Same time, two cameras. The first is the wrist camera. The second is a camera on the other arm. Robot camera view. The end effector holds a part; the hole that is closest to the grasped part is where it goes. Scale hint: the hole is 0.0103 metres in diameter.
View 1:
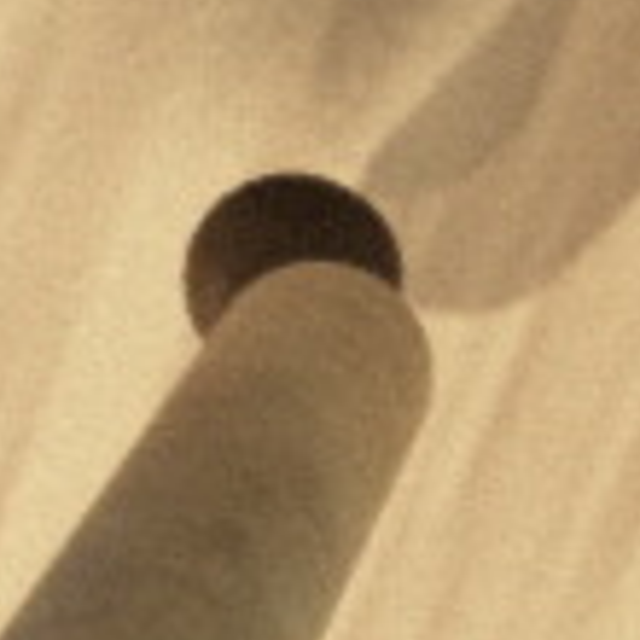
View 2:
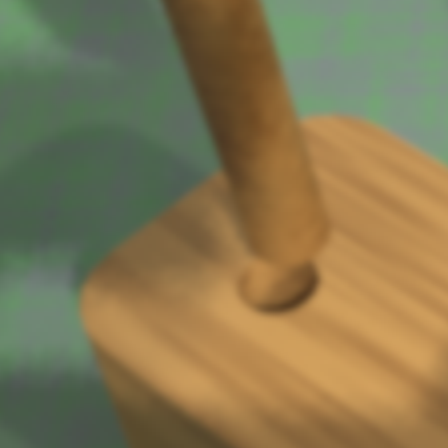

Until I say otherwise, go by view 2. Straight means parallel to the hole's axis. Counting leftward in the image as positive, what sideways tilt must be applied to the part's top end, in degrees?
-4°
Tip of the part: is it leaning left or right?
Right.
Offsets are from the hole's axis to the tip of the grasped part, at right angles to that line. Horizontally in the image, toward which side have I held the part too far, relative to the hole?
The right.
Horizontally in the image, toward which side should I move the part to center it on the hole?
The left.
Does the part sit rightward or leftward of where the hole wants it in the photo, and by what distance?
Rightward, 2.9 mm
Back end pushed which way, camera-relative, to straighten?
Away from the camera.
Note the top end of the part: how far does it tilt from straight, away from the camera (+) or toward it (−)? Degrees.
-5°
